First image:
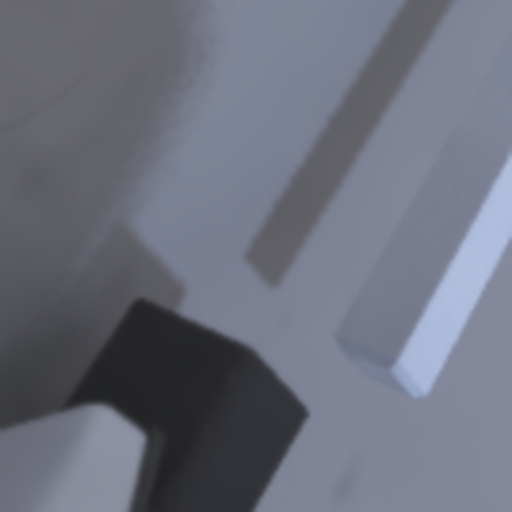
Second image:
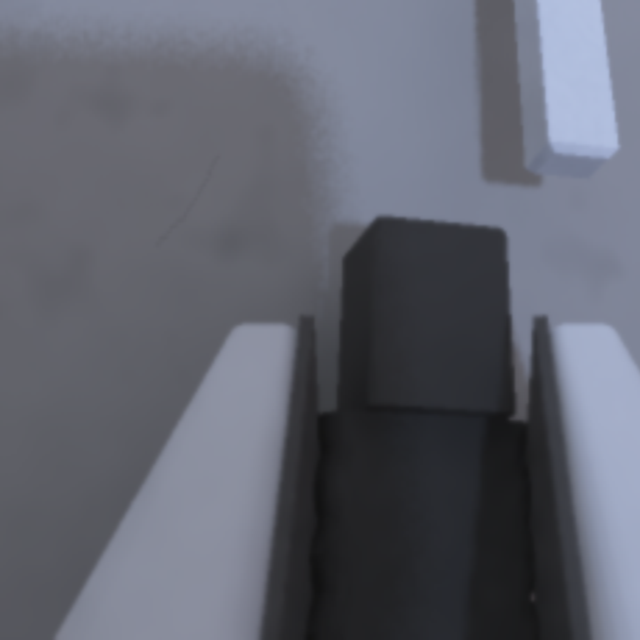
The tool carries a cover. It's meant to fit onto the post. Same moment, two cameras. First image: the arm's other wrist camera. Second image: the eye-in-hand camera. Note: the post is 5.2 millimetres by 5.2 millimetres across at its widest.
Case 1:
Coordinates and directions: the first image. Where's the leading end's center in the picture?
[225, 353]
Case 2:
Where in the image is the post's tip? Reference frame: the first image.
[376, 372]
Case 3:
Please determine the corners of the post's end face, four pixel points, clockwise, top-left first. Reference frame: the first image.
[340, 348], [389, 369], [412, 396], [363, 375]
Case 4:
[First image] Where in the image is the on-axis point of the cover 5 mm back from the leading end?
[176, 432]
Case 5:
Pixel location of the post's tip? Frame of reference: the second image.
[571, 166]
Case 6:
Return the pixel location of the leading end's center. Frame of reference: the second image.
[422, 241]
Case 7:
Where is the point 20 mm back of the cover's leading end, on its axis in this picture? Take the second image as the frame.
[423, 608]
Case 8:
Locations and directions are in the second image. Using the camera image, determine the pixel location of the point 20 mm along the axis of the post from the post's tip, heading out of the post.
[604, 503]
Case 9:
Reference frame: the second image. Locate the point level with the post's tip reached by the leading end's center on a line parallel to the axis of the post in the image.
[422, 171]
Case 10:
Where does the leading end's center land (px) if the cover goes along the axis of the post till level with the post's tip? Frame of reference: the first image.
[269, 281]
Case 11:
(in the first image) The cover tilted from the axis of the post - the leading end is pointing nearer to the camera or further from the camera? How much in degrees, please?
0.0°
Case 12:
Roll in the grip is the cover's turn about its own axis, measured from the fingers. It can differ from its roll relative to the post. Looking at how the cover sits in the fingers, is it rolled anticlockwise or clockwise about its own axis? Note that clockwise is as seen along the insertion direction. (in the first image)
Clockwise
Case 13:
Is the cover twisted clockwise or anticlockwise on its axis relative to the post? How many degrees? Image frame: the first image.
Clockwise, 2.8°
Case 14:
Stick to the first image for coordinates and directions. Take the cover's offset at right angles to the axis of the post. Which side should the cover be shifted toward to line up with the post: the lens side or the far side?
the far side
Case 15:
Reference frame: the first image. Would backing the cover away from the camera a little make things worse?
No
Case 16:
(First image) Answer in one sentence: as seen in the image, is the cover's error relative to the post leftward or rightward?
Its error is leftward.
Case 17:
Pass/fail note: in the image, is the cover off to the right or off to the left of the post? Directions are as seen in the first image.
Off to the left
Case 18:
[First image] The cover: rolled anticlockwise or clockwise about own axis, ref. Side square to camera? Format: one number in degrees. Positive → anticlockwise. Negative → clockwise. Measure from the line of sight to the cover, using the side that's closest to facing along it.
34.8
